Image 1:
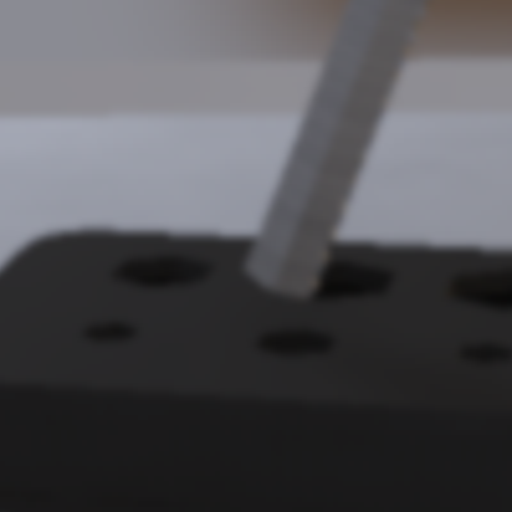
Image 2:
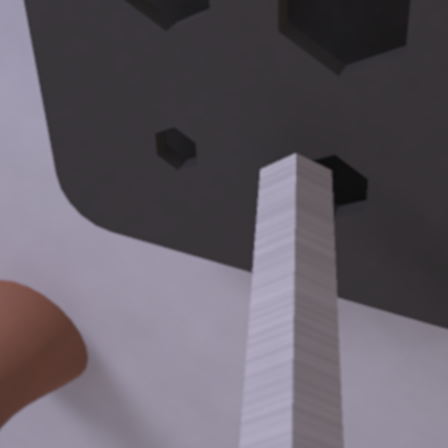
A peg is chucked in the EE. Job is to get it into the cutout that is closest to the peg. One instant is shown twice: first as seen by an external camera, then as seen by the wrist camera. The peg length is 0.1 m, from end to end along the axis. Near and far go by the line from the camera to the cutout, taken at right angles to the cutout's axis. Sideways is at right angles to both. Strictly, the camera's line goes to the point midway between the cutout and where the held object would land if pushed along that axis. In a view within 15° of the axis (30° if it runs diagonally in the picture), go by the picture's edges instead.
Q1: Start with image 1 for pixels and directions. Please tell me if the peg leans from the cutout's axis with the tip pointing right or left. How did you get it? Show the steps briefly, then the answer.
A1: Tip at [278, 283]
50 mm back along its center line: [363, 67]
If it were straight, that would be at [277, 48]
The difference has a component of 85.0 px right
At about 4.87 px/mm, that's 85.0 / 4.87 = 17.5 mm
Its back end leans asin(17.5 / 50) = 20° that way, so its tip points left
Answer: Left

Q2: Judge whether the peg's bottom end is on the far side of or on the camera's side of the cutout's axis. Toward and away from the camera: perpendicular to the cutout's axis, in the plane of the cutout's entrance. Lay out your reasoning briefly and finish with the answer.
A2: Image 1: tip at [278, 283], cutout at [295, 342]
Image 2: tip at [295, 183], cutout at [333, 187]
Let g be the gap along the axis, d the offset away from image 1's camera, and s the offset to the right in image 1
s ≈ -3.6 mm
In image 1 it looks 12.3 mm out along the axis: 0.95 g + 0.32 d = 12.3
In image 2 it looks 3.3 mm out along the axis: 0.65 g - 0.64 d - 0.41 s = 3.3
Solving: g = 10.4 mm, d = 7.7 mm
Answer: Far side

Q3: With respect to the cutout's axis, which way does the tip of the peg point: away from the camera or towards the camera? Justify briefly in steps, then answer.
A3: If it were straight, the peg would be seen about 73° from end-on
It's seen about 70° from end-on
Its back end leans 73 - 70 = 3° towards the camera, so its tip points away from the camera
Answer: Away
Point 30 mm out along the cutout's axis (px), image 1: [295, 201]
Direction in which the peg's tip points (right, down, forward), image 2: [0.03, -0.55, 0.83]
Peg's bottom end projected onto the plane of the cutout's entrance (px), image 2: [312, 157]
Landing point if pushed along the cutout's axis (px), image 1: [278, 330]

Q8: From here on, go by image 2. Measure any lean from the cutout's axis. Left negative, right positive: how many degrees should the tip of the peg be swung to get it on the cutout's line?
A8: 19°

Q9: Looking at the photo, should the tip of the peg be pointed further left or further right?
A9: It should be pointed further right.
